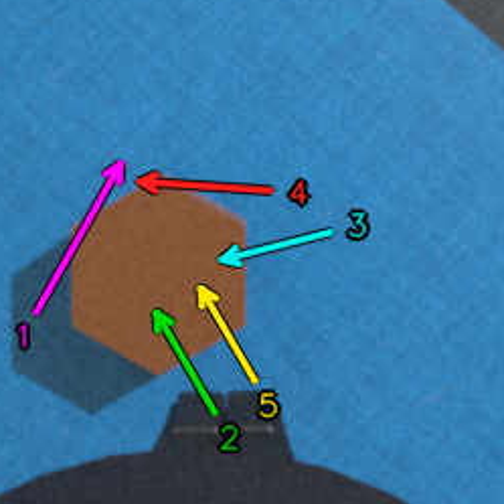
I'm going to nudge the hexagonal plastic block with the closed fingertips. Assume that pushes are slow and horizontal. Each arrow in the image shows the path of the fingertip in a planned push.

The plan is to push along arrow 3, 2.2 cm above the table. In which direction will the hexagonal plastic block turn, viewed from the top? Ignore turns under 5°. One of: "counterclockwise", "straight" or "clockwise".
straight
